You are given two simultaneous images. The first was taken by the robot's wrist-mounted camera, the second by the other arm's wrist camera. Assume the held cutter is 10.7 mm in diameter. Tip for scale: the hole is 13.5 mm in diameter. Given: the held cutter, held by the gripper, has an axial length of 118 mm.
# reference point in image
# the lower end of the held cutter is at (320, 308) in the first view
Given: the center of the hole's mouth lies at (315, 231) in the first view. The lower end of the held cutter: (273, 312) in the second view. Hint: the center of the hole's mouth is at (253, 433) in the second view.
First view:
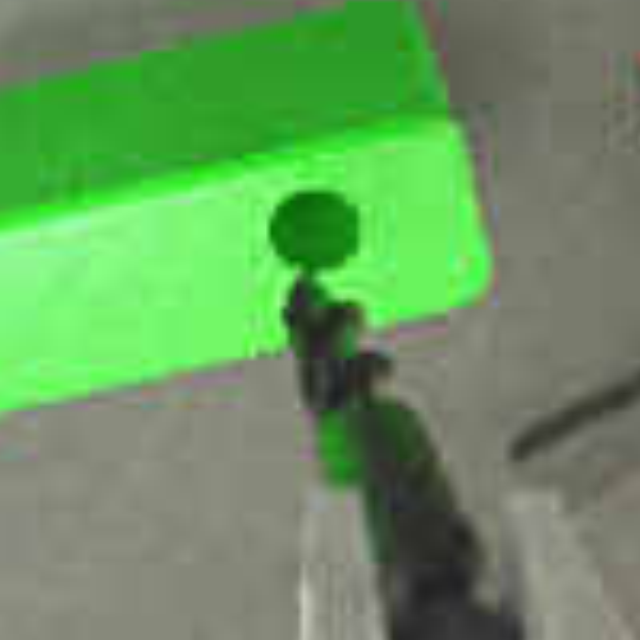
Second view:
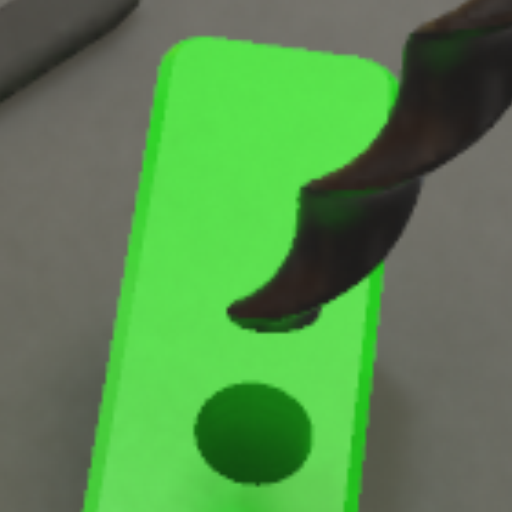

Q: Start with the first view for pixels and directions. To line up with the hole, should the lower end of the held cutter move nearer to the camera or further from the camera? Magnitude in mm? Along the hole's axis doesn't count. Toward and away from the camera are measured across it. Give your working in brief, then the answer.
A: The first view: leading end at (320, 308), hole at (315, 231)
The second view: leading end at (273, 312), hole at (253, 433)
Let g be the gap along the axis, d the offset away from the first view's camera, and s the offset to the right in the first view
s ≈ -0.9 mm
In the first view it looks 10.0 mm out along the axis: 0.42 g + 0.91 d = 10.0
In the second view it looks 12.7 mm out along the axis: 0.51 g + 0.04 d - 0.86 s = 12.7
Solving: g = 23.4 mm, d = 0.2 mm
Answer: 0.2 mm nearer

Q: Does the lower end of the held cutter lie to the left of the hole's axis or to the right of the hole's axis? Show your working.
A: Leading end at (320, 308), hole at (315, 231)
Gap along the axis ≈ 23.3 mm
Pushed straight in, it lands at (308, 234)
Its miss has a component of 6.5 px to the left
Scale that way ≈ 7.1 px/mm
Offset = 6.5 / 7.1 = 0.9 mm
Answer: Left

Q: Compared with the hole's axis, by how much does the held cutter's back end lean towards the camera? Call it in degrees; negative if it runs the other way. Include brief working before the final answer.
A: Leading end at (320, 308)
50 mm back along its center line: (357, 406)
If it were straight, that would be at (351, 519)
The difference has a component of 102.8 px nearer to the camera
At about 8.17 px/mm, that's 102.8 / 8.17 = 12.6 mm
Its back end leans asin(12.6 / 50) = 15° that way, so its leading end points further from the camera
Answer: 15

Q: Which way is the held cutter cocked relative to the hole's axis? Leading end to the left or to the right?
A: Left
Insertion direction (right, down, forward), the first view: [0.00, -0.39, 0.92]
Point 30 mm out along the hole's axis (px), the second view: (281, 284)
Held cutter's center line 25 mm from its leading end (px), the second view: (362, 196)
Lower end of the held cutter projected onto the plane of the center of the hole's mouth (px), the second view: (252, 425)
